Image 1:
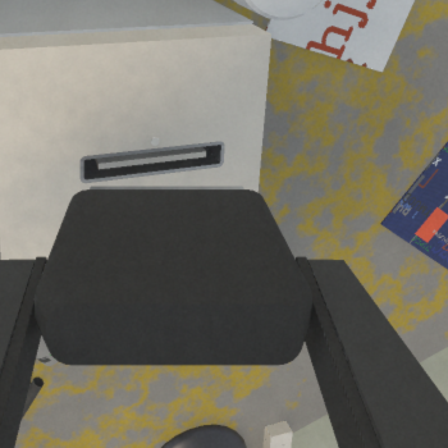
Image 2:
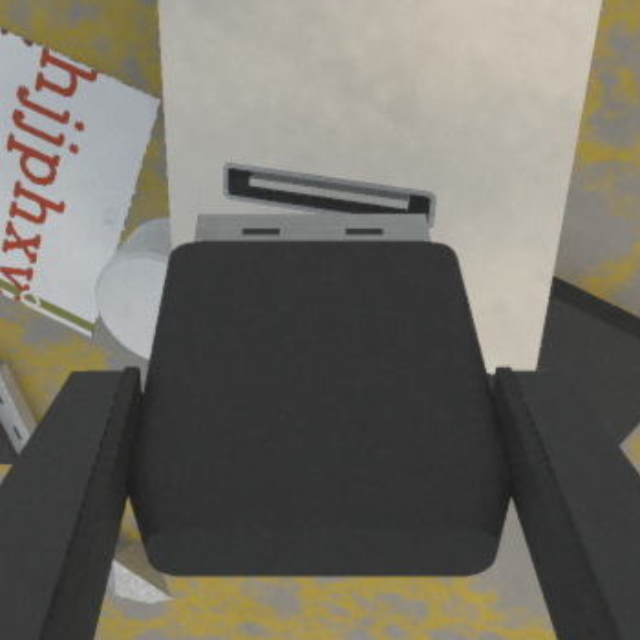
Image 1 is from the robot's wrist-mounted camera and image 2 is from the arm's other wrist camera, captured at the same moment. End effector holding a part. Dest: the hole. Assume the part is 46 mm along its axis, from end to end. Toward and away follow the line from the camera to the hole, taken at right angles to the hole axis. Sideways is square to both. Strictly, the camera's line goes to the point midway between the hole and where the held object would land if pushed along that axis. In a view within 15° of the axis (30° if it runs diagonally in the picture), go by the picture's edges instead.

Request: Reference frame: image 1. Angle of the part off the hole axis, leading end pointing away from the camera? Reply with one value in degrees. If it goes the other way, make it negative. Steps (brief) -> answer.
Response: Leading end at [166, 196]
30 mm back along its center line: [171, 269]
If it were straight, that would be at [217, 292]
The difference has a component of 36.9 px nearer to the camera
At about 4.72 px/mm, that's 36.9 / 4.72 = 7.8 mm
Its rear end leans asin(7.8 / 30) = 15° that way, so its leading end points further from the camera
So: 15
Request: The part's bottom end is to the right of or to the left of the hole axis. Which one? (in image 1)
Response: Left
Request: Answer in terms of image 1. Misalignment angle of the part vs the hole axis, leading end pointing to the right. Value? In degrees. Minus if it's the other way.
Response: 9
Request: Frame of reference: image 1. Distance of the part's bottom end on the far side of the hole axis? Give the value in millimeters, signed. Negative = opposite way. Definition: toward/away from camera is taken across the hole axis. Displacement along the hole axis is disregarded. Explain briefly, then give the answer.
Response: Image 1: leading end at [166, 196], hole at [154, 161]
Image 2: leading end at [311, 224], hole at [325, 195]
Let g be the gap along the axis, d the offset away from image 1's camera, and s the offset to the right in image 1
s ≈ -1.4 mm
In image 1 it looks 7.7 mm out along the axis: 0.53 g + 0.85 d + 0.01 s = 7.7
In image 2 it looks 4.8 mm out along the axis: 0.54 g - 0.6 d + 0.59 s = 4.8
Solving: g = 12.1 mm, d = 1.5 mm
So: 1.5
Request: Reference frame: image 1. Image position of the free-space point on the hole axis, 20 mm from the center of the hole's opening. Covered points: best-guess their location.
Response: [180, 208]
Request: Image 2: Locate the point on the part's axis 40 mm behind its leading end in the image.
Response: [319, 490]
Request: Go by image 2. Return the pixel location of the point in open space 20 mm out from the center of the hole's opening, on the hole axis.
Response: [293, 266]
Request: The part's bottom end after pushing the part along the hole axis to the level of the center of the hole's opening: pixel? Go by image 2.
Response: [329, 185]
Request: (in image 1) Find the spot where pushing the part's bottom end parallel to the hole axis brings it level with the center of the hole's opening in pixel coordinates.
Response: [152, 169]
